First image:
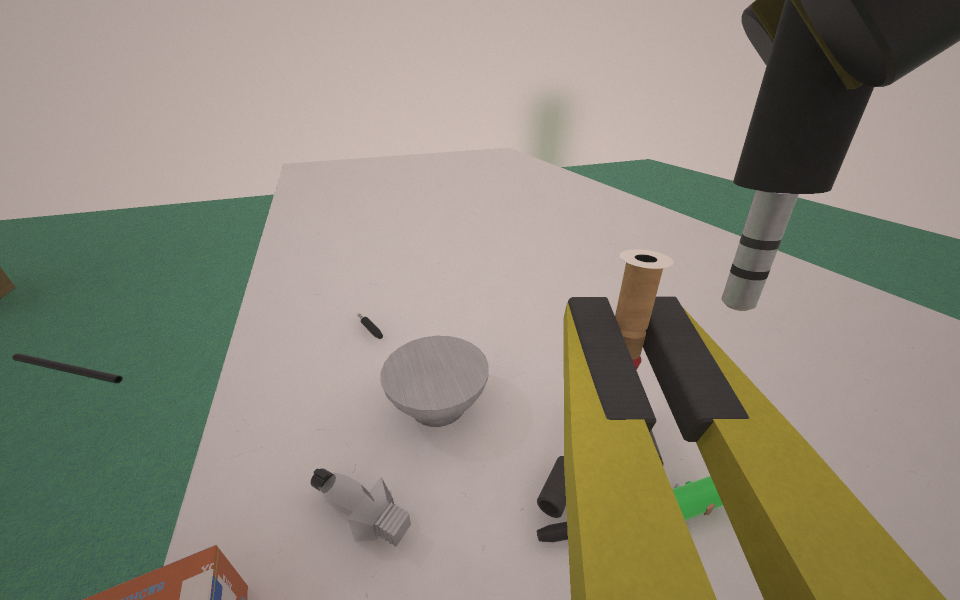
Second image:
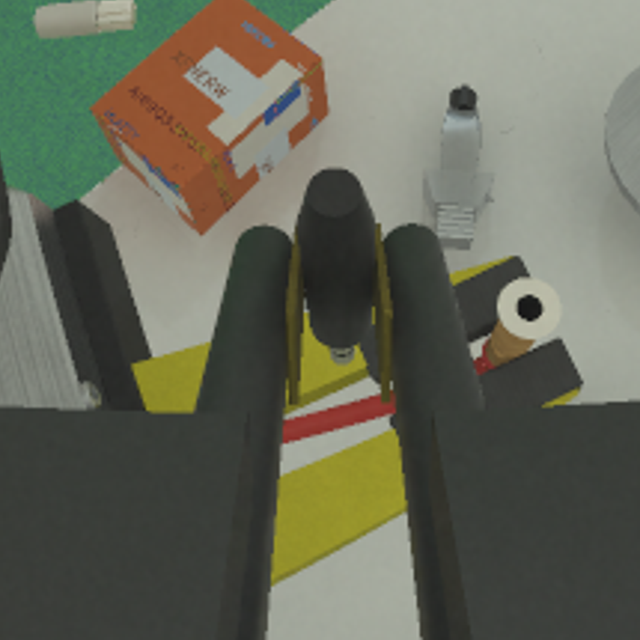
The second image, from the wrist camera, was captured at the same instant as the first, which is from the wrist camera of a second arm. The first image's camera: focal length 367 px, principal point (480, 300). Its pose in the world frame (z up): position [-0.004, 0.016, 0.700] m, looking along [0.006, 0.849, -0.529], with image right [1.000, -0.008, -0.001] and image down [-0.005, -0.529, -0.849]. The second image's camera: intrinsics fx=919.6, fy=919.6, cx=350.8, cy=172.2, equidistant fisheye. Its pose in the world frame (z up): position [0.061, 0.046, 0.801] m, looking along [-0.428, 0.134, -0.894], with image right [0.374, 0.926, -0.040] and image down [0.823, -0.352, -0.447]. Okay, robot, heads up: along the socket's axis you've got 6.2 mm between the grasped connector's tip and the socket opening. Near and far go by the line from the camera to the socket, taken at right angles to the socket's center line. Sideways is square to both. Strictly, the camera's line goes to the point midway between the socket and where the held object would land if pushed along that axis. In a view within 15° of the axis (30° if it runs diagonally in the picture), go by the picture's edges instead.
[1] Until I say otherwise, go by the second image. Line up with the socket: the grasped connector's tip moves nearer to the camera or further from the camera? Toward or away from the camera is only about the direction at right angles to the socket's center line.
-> further

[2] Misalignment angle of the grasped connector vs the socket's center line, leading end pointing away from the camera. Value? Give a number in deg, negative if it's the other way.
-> -1.5

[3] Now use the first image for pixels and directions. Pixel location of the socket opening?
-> (645, 258)

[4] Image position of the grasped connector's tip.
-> (737, 305)

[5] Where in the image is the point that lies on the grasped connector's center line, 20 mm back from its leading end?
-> (802, 118)

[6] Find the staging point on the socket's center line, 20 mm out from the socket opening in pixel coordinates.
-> (671, 149)

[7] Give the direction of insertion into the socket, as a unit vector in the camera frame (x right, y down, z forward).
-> [0.00, 0.88, 0.48]

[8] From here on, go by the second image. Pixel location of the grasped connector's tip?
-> (342, 354)

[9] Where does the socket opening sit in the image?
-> (529, 308)

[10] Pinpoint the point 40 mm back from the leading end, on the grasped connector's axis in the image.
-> (336, 228)

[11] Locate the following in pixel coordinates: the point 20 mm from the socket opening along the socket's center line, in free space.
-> (557, 257)

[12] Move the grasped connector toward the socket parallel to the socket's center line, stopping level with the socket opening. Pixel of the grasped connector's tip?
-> (342, 366)

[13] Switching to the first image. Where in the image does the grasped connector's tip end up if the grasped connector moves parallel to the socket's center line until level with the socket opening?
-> (720, 347)
